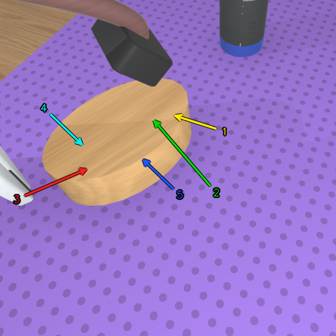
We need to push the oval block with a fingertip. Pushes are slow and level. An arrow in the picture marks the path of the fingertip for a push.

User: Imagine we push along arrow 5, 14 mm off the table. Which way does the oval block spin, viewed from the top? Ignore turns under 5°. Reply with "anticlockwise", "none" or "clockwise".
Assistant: none
